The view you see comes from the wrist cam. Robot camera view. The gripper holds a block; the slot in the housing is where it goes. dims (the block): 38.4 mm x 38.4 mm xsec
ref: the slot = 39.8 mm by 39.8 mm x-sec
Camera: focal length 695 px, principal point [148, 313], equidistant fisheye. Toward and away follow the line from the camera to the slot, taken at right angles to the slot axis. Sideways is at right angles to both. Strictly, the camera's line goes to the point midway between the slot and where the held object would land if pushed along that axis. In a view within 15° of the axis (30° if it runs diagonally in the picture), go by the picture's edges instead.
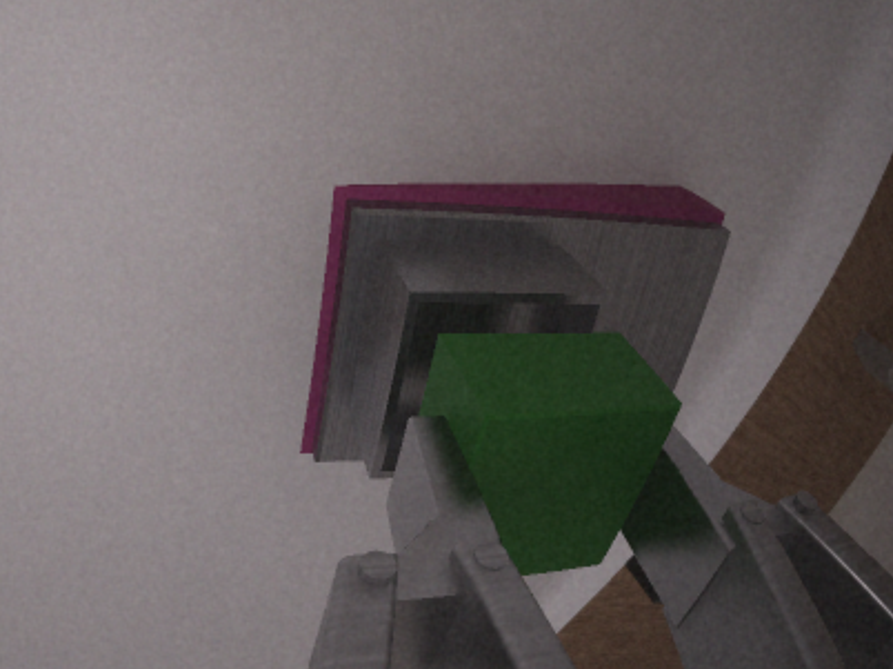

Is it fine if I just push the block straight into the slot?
Yes. It's lined up and straight, so slide it straight in.
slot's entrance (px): [491, 391]
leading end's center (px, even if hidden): [507, 418]
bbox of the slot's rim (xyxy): [381, 302, 600, 471]
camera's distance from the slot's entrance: 14.4 cm
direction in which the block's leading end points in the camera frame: [0.03, -0.50, 0.87]
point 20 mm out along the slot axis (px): [530, 457]
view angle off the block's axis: 47°
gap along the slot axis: 9 mm
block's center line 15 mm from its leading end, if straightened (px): [537, 471]
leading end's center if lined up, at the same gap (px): [507, 418]
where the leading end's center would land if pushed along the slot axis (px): [491, 391]
